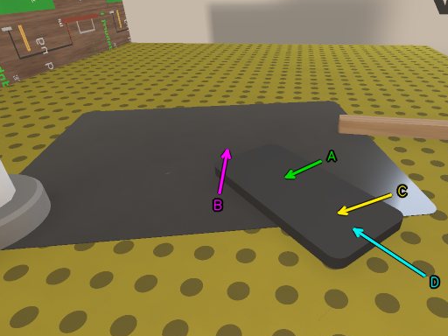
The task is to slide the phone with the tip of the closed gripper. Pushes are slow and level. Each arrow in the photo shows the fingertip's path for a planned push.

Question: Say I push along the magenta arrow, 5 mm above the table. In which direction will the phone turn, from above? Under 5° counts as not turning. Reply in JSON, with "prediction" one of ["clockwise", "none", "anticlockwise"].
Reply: {"prediction": "clockwise"}
